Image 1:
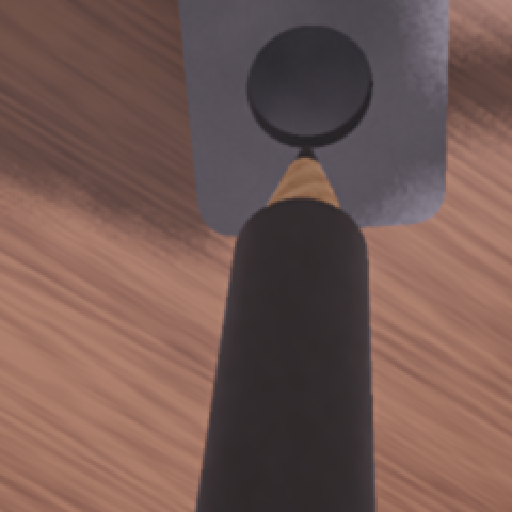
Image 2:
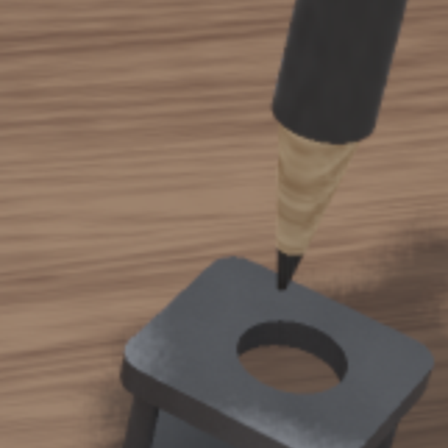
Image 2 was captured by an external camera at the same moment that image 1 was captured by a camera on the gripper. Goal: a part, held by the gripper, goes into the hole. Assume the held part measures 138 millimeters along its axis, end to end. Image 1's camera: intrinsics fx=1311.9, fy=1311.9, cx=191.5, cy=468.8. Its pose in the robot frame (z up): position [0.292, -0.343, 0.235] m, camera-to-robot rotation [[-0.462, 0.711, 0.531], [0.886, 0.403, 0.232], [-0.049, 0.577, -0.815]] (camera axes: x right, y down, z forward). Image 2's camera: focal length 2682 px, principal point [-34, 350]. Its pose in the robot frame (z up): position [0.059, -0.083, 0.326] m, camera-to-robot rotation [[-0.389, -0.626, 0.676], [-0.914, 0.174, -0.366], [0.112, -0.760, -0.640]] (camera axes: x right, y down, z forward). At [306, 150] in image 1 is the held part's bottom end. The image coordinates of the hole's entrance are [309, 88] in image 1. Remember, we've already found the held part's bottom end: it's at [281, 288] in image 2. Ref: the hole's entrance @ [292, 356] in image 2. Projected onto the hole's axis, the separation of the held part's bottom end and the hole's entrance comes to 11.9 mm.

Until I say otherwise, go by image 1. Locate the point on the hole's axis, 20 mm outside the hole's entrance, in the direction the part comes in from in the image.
[313, 136]
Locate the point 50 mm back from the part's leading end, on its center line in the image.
[296, 317]
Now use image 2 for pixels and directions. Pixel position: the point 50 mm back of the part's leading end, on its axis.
[342, 36]
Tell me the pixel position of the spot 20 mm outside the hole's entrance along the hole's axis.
[314, 266]
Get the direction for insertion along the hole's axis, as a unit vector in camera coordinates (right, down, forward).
[-0.11, 0.76, 0.64]
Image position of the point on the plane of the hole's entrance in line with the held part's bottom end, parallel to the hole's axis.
[268, 341]
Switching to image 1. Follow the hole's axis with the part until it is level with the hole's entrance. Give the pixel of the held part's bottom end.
[305, 121]
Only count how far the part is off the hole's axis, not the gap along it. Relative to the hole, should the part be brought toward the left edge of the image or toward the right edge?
It should be brought toward the right edge.
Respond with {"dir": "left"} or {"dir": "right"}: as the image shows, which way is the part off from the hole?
{"dir": "left"}
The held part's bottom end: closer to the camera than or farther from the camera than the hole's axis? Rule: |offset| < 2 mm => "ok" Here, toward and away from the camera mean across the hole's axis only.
Farther
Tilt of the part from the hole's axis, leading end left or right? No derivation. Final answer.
Right
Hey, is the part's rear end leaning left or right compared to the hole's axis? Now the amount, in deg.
Left, 3°
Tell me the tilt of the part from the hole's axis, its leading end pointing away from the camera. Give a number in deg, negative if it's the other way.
-1
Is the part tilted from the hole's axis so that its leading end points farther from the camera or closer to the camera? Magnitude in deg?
Closer, 1°
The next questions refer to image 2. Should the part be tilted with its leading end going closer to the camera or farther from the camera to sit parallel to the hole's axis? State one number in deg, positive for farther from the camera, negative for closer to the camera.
3
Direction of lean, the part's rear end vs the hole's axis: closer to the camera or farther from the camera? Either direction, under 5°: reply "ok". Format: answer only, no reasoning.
ok
